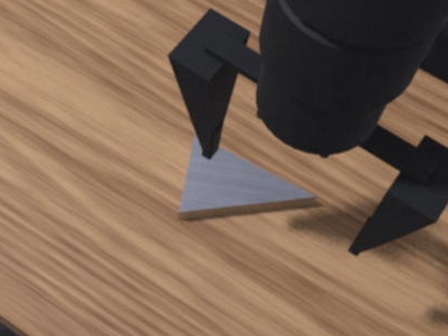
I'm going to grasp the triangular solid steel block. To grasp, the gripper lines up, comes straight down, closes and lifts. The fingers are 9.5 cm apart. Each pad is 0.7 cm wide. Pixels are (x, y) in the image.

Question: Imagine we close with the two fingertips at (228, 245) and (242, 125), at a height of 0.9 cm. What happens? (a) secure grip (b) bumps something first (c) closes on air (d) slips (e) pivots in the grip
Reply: a
